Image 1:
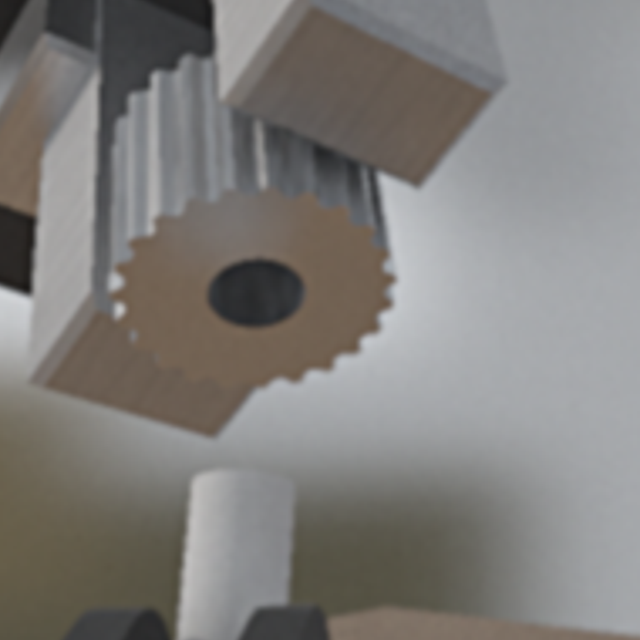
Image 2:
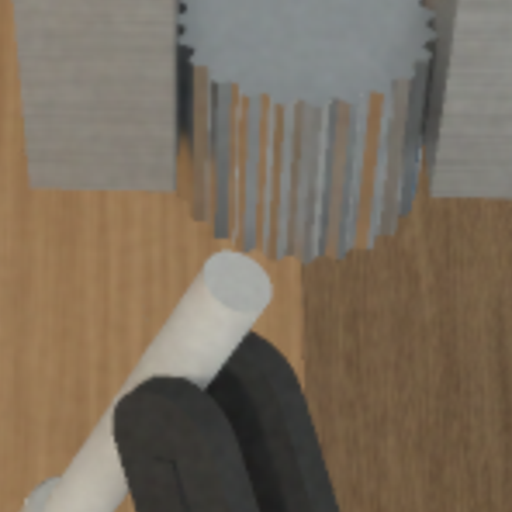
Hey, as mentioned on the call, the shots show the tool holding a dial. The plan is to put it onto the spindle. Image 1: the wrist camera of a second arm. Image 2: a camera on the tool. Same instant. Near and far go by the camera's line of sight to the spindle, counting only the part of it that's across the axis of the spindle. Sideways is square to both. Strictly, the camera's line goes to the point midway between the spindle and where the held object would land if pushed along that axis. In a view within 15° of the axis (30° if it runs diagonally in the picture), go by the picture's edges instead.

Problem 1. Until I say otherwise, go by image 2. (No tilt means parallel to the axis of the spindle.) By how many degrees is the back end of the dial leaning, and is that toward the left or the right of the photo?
22.2°, toward the left.
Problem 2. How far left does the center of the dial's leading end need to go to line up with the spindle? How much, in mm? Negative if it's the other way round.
-1.2
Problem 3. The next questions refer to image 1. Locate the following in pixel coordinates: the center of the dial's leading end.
[256, 294]
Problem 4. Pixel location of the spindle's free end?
[244, 484]
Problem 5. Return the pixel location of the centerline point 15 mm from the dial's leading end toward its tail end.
[248, 178]
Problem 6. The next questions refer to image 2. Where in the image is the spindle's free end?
[237, 281]
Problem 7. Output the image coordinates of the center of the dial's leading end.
[296, 176]
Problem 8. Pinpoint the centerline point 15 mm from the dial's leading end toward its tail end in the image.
[303, 56]
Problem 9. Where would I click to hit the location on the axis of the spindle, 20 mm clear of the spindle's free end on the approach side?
[321, 163]
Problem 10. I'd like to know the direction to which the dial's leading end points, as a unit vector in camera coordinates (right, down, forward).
[0.00, 0.73, 0.68]
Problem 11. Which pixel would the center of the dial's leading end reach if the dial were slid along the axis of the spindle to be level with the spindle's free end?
[227, 276]
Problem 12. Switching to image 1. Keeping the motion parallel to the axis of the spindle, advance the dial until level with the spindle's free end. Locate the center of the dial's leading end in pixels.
[240, 489]
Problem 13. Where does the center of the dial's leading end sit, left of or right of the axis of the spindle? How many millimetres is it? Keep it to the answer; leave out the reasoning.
left, 0.3 mm
